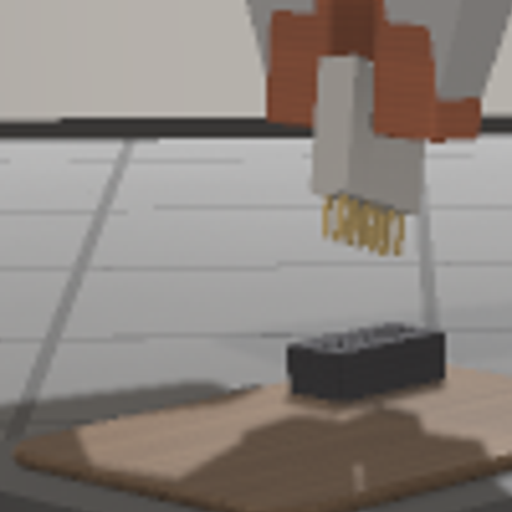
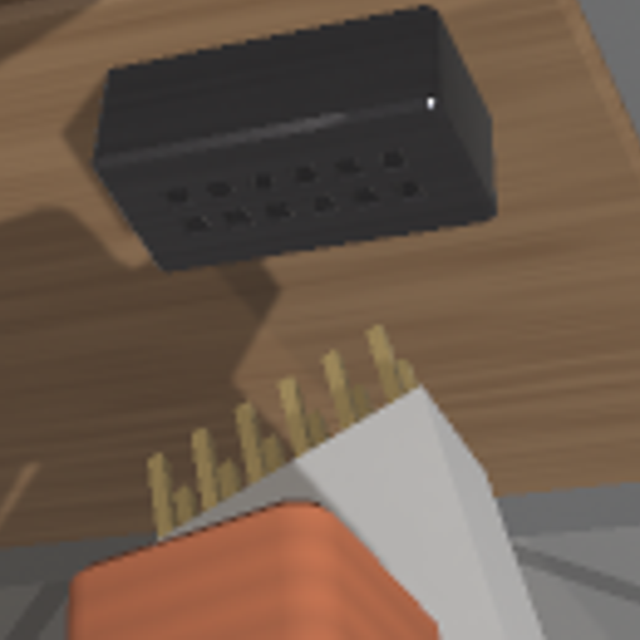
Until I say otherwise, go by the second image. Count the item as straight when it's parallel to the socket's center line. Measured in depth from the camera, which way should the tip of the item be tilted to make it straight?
Toward the camera

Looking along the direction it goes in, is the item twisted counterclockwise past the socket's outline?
Yes.

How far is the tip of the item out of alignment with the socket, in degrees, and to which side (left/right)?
13 degrees, left
